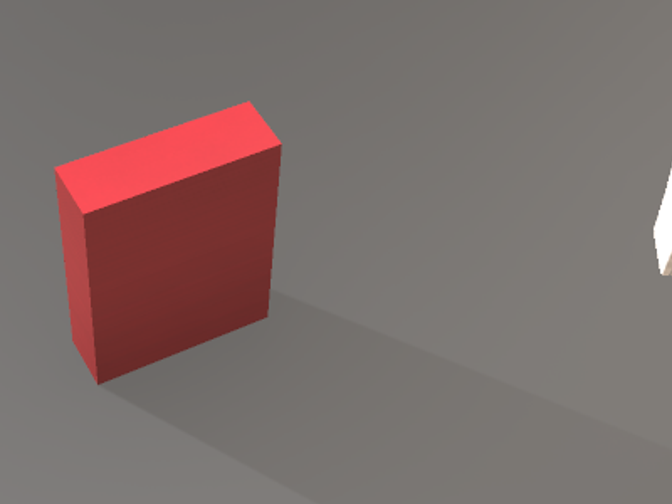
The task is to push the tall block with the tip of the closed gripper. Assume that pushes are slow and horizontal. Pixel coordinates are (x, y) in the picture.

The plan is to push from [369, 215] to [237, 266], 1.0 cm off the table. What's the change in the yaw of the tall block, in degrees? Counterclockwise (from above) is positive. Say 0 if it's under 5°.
0
